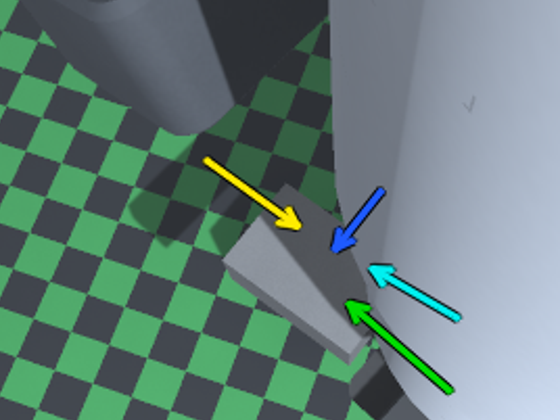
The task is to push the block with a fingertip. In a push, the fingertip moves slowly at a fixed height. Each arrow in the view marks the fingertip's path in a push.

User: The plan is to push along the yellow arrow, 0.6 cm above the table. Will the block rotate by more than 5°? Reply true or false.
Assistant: true

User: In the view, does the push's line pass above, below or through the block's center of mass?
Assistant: Above it

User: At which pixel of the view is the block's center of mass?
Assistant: [318, 275]

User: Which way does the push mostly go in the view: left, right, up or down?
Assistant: right

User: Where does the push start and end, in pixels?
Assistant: From [206, 160] to [297, 225]
